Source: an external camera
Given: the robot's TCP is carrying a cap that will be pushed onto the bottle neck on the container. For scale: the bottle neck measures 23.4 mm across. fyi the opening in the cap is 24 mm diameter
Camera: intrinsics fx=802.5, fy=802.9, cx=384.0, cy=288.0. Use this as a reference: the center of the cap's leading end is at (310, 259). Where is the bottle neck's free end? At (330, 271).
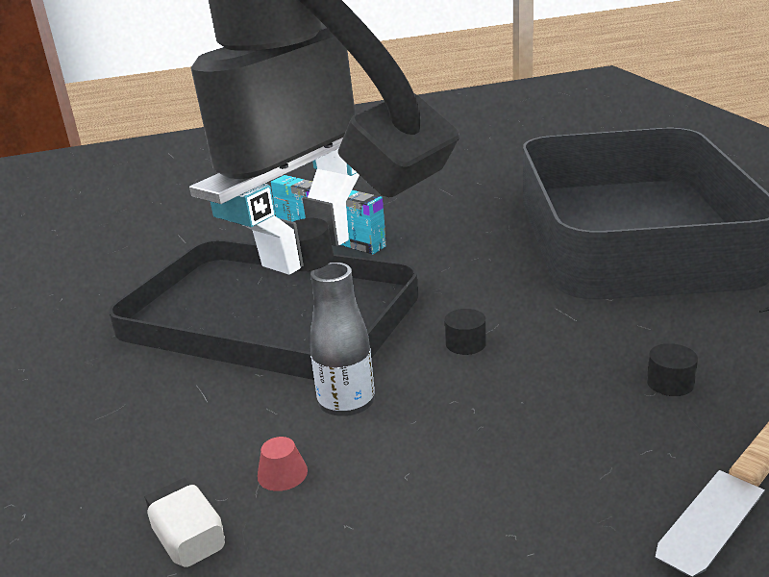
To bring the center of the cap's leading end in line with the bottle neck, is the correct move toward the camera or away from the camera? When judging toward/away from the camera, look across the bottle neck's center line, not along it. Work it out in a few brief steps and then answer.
Leading end at (310, 259), bottle neck at (330, 271)
Gap along the axis ≈ 4.0 mm
Pushed straight on, it lands at (311, 265)
Its miss has a component of 8.0 px away from the camera
Scale that way ≈ 0.78 px/mm
Offset = 8.0 / 0.78 = 10.3 mm
So: toward
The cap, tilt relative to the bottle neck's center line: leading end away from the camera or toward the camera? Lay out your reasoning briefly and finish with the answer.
If it were straight, the cap would be seen about 64° from end-on
It's seen about 61° from end-on
Its tail end leans 64 - 61 = 3° toward the camera, so its leading end points away from the camera
So: away
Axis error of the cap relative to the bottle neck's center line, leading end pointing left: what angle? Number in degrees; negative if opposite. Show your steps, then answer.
Leading end at (310, 259)
10 mm back along its center line: (307, 244)
If it were straight, that would be at (308, 243)
The difference has a component of 1.1 px left
At about 1.76 px/mm, that's 1.1 / 1.76 = 0.6 mm
Its tail end leans asin(0.6 / 10) = 3° that way, so its leading end points right
So: -3
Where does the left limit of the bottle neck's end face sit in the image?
(311, 273)
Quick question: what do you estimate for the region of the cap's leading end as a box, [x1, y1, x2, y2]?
[286, 247, 333, 271]
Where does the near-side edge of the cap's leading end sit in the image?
(311, 271)
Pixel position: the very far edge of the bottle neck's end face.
(329, 262)
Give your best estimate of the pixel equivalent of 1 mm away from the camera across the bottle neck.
0.8
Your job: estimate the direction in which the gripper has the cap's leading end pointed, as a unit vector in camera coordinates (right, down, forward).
[0.13, 0.84, 0.52]
